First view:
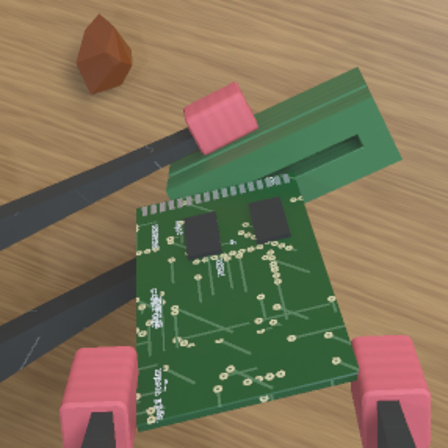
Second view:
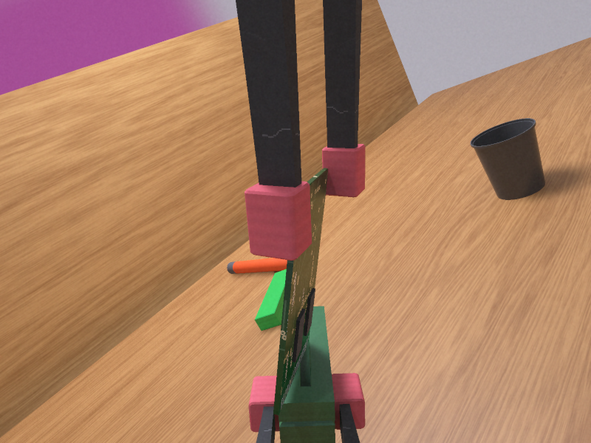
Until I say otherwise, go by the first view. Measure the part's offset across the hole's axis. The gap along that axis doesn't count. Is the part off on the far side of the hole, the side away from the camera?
Yes

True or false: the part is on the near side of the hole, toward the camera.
False

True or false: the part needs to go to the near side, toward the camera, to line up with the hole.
True

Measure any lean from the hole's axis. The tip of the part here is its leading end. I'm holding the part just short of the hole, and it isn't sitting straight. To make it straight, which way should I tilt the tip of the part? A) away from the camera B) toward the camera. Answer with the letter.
A

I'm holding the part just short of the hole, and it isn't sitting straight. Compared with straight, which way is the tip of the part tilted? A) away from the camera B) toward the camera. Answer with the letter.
B

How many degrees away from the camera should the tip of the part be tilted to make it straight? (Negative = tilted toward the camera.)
6.2°

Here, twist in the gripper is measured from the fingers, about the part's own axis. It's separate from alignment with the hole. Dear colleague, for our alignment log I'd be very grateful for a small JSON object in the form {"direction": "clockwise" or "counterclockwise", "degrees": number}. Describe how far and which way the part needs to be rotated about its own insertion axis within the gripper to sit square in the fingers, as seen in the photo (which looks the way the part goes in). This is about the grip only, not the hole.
{"direction": "clockwise", "degrees": 8.9}

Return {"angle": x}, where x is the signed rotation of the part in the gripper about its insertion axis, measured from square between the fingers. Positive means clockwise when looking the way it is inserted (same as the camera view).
{"angle": -8.9}

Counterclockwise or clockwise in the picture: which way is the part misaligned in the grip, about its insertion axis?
counterclockwise

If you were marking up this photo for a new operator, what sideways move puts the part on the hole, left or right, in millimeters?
Right, 15.5 mm

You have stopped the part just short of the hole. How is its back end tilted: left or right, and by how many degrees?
Right, 5.3°

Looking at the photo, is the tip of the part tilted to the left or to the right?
To the left.

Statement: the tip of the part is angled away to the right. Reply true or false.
false

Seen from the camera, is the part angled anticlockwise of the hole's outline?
No
